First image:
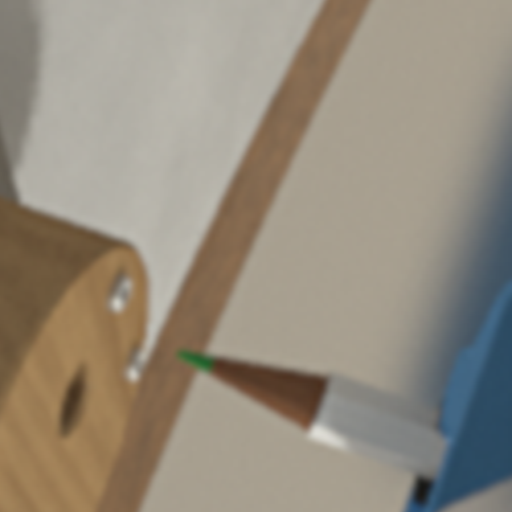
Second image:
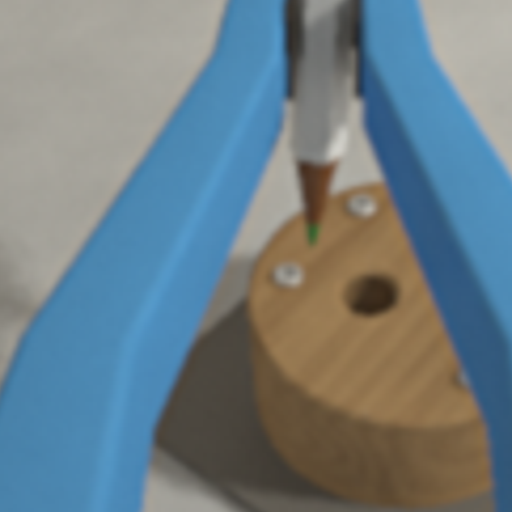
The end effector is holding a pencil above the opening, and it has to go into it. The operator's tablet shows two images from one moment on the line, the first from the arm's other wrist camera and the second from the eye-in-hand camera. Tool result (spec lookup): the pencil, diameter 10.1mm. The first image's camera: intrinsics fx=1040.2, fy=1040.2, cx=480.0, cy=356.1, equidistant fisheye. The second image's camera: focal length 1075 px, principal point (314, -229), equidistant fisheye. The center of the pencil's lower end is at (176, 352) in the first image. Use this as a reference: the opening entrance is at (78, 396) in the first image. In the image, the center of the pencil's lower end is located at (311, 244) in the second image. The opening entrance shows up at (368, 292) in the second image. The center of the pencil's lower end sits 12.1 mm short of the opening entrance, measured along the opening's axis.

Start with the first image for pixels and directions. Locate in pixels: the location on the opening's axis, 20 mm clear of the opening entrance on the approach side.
(203, 443)

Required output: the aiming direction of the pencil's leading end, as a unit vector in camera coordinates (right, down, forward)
[-0.91, -0.34, -0.25]

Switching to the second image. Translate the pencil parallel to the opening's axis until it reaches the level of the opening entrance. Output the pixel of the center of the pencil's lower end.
(312, 284)

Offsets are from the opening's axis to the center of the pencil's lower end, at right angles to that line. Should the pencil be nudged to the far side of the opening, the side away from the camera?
No

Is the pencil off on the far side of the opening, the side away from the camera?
Yes

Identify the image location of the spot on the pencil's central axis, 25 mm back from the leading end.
(317, 133)

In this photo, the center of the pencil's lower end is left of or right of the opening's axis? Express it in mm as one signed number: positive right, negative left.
-10.8

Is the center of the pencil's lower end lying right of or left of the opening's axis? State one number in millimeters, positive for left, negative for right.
+10.8

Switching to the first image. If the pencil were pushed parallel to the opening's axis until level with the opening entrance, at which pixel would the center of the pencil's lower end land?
(101, 324)

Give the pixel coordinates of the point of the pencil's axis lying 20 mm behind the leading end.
(307, 399)

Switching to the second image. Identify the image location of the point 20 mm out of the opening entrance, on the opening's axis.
(370, 224)

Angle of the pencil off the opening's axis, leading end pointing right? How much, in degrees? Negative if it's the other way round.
-3

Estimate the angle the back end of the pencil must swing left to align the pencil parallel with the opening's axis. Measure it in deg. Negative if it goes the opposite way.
+3

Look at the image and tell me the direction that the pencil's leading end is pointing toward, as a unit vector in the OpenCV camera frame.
[-0.04, 0.98, 0.21]

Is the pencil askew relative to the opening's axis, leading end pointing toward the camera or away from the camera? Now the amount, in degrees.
Toward, 11°

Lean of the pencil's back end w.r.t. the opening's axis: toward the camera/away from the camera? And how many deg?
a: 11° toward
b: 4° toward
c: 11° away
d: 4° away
c
